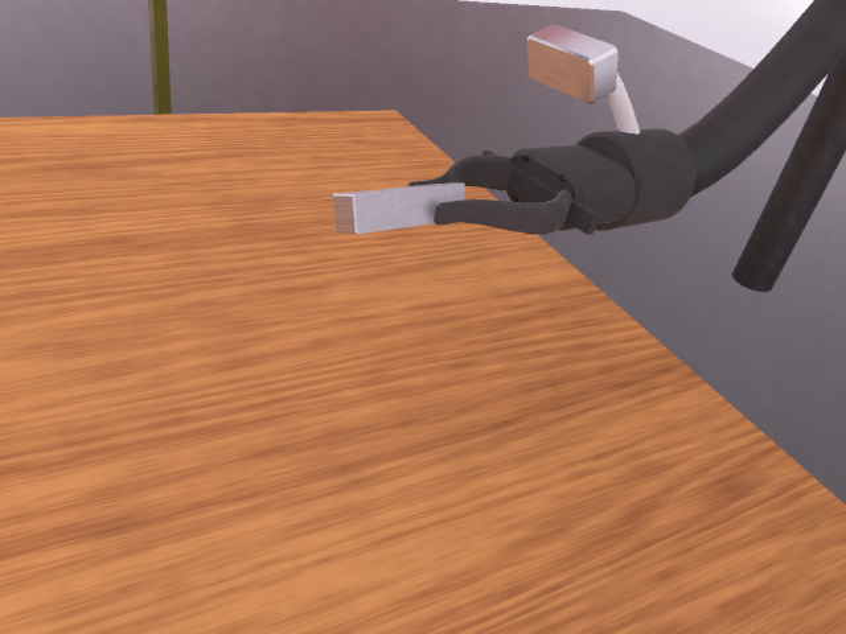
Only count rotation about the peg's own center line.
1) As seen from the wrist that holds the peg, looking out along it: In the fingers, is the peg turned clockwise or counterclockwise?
clockwise
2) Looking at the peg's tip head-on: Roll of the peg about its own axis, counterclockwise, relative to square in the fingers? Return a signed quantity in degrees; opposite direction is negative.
23
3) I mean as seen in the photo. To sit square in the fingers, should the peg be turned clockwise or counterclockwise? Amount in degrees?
23 deg clockwise
